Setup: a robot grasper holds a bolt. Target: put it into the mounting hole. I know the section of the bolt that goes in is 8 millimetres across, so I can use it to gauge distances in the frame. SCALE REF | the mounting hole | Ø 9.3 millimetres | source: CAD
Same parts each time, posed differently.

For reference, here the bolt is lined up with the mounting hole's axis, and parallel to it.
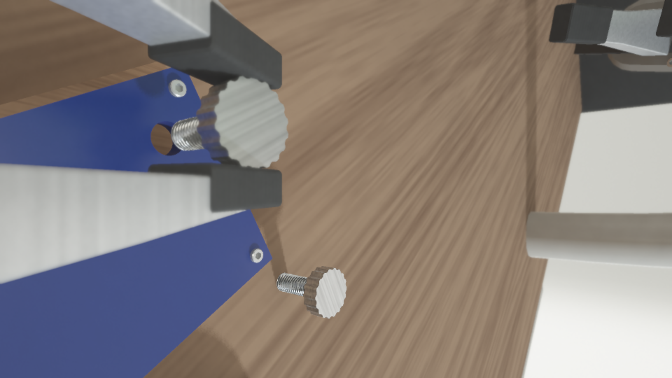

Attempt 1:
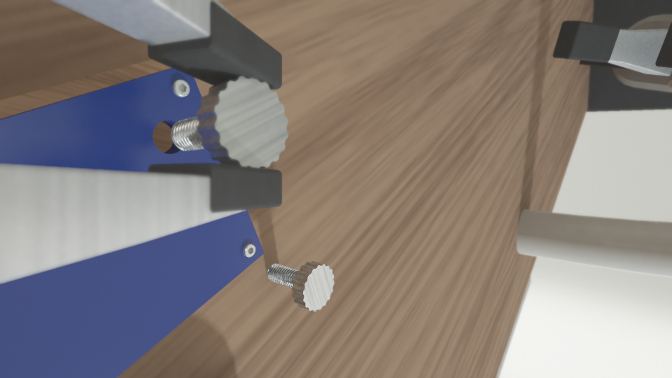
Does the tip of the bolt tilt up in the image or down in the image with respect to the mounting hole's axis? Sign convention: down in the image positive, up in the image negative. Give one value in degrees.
5

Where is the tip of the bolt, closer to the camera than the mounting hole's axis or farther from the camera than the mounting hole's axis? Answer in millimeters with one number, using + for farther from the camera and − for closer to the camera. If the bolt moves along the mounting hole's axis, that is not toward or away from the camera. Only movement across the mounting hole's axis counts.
-2
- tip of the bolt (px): [185, 135]
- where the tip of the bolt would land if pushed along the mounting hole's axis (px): [163, 135]

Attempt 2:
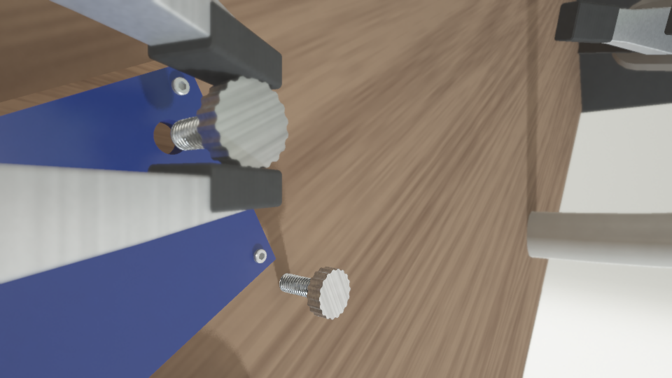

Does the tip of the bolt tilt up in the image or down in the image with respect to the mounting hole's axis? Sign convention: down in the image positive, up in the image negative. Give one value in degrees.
0

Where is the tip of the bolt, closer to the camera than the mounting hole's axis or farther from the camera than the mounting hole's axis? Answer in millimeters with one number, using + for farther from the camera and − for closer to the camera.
0
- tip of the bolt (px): [184, 135]
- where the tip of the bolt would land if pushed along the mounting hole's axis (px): [172, 137]

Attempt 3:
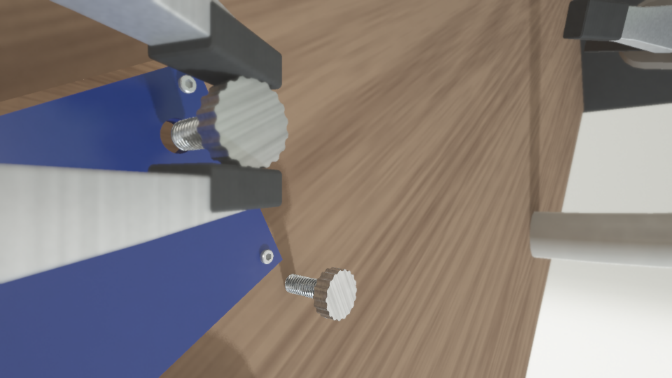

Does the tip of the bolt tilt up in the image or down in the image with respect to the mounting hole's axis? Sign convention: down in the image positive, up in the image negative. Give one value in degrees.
0

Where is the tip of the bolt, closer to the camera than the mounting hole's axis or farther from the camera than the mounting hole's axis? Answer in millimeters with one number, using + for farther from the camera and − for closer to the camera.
0
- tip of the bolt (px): [185, 135]
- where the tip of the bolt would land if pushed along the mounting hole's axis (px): [177, 136]

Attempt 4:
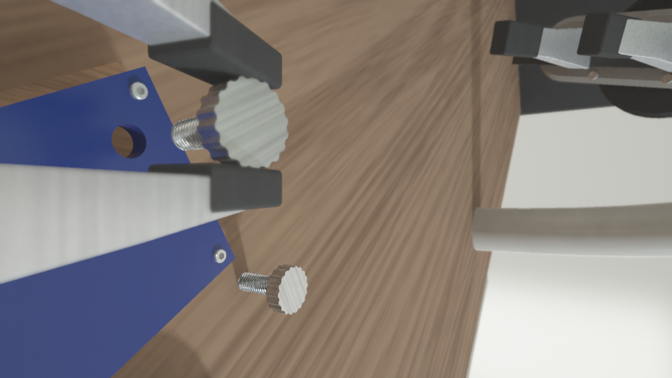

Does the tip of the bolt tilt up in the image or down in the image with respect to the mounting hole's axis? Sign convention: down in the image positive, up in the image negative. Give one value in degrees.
1

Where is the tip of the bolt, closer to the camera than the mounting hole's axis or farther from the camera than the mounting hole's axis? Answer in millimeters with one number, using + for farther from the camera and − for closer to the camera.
5
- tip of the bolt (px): [185, 135]
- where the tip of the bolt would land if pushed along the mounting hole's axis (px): [146, 140]

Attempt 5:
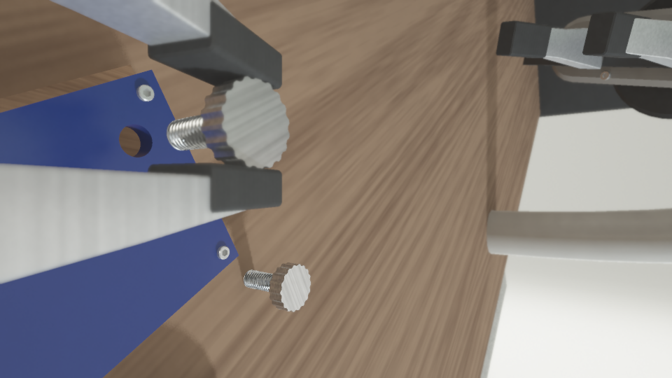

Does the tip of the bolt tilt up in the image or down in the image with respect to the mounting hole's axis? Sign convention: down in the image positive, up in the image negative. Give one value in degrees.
0

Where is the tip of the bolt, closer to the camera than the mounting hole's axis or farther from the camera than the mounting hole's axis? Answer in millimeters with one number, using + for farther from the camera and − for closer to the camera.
0
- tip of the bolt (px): [180, 135]
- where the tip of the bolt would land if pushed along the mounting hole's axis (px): [137, 141]

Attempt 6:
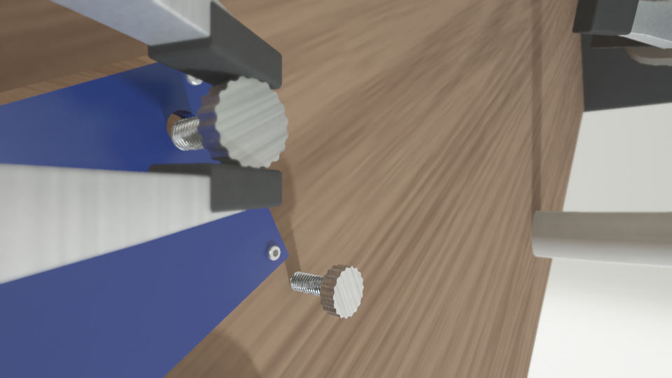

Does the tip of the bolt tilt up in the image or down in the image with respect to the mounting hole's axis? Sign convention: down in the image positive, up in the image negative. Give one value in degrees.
0

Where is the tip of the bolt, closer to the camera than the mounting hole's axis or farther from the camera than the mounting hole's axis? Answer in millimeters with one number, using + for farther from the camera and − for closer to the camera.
-1
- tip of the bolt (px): [184, 135]
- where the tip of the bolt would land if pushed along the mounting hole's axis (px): [184, 135]

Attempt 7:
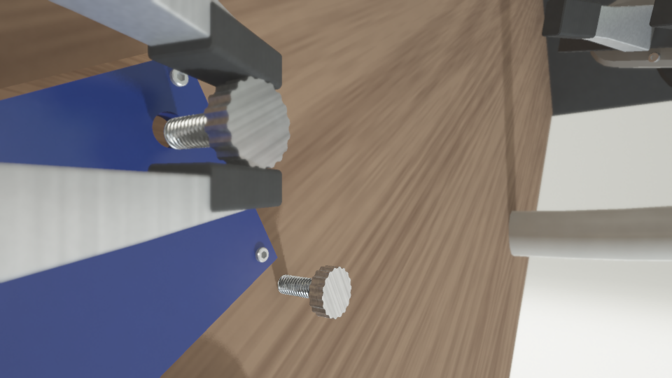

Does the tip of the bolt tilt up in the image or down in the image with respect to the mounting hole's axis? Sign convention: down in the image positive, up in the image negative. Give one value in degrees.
-3

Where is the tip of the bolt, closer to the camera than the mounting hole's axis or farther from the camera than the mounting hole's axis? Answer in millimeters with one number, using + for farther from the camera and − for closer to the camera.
-1
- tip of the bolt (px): [177, 133]
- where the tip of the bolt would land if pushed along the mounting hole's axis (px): [170, 135]
